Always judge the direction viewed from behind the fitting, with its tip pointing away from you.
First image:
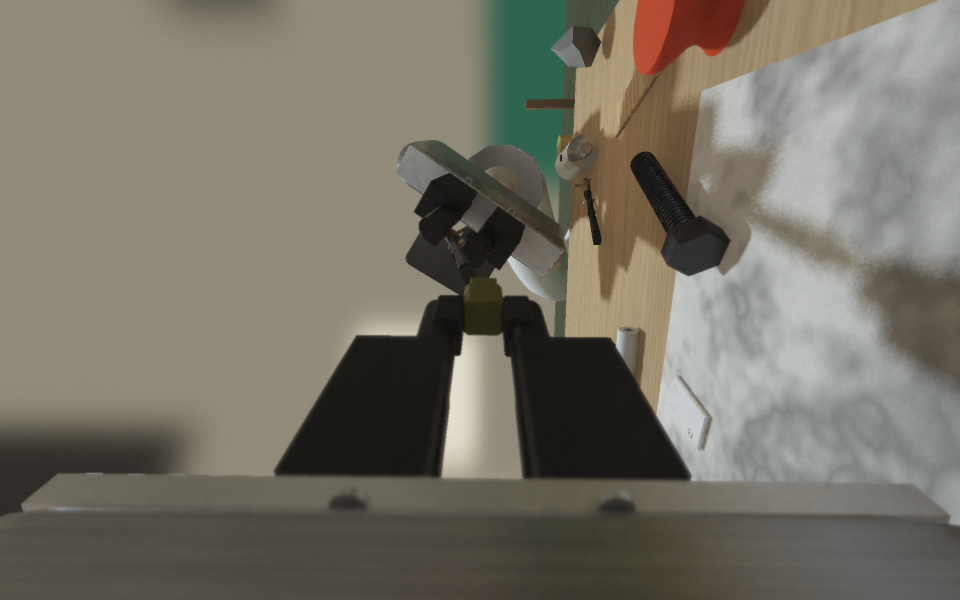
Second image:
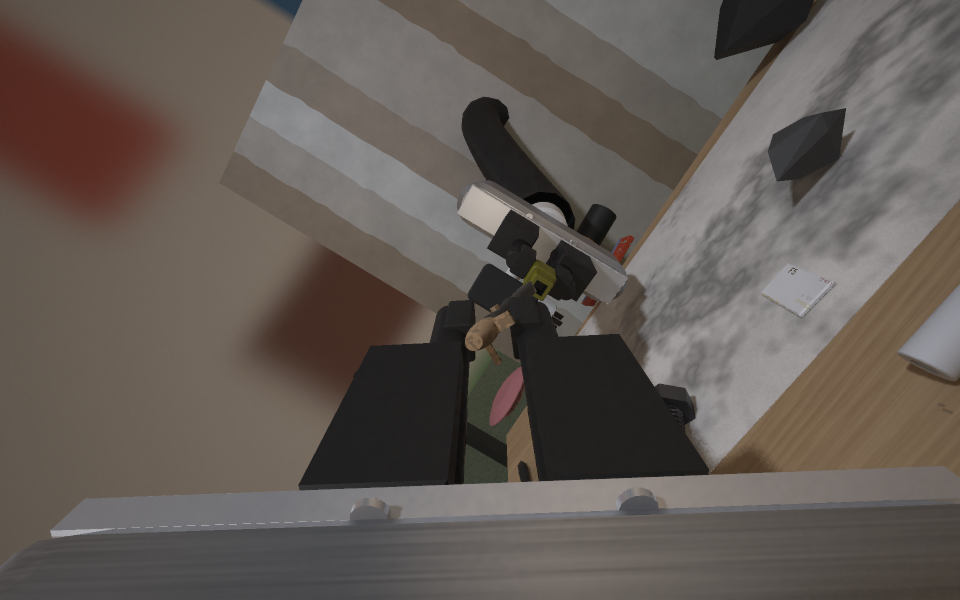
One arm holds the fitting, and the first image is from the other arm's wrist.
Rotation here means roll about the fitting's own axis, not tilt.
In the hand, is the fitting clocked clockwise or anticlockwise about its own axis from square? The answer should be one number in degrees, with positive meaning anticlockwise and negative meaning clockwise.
30
